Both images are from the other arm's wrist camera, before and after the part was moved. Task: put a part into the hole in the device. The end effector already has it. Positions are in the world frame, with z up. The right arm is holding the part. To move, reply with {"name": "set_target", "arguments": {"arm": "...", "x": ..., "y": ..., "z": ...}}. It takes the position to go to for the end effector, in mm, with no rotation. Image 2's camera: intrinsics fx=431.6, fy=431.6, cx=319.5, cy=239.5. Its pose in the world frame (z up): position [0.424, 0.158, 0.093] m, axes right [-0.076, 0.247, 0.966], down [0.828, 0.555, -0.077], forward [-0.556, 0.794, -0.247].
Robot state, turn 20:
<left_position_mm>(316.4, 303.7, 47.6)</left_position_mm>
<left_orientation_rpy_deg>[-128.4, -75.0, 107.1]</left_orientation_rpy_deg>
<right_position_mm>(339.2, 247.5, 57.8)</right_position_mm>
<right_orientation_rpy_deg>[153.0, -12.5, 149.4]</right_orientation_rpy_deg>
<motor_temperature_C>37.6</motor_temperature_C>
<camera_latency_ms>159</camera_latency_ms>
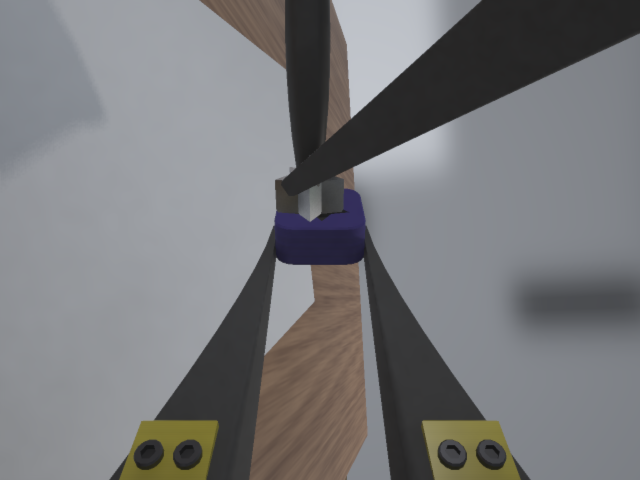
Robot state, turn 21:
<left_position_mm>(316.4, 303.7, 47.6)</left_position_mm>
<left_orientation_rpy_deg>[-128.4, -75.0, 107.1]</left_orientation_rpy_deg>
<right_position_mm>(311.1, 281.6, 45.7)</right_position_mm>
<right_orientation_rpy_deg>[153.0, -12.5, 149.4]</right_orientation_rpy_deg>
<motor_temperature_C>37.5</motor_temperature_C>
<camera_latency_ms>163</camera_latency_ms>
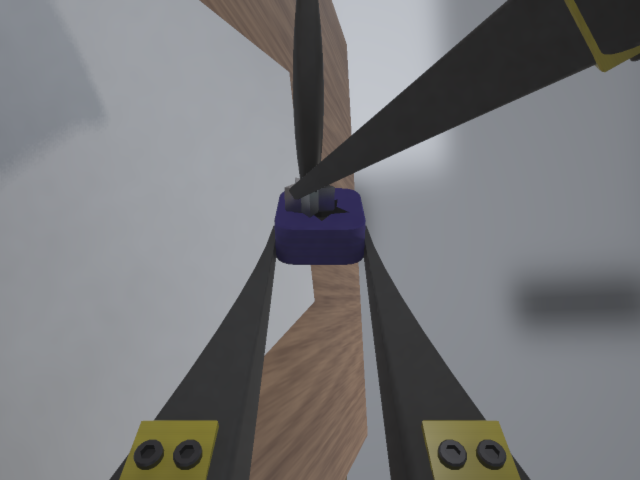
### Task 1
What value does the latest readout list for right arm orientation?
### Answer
[153.0, -12.5, 149.4]
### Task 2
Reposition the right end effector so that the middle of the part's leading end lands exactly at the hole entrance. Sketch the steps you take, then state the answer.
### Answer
Now at (311.1, 281.6, 45.7)
Move by (-0.2, 1.4, 4.6)
x: 311.1 - 0.2 = 310.9
y: 281.6 + 1.4 = 283.0
z: 45.7 + 4.6 = 50.3
Answer: {"name": "set_target", "arguments": {"arm": "right", "x": 310.9, "y": 283.0, "z": 50.3}}
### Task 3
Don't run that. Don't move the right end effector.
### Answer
{"name": "set_target", "arguments": {"arm": "right", "x": 311.1, "y": 281.6, "z": 45.7}}
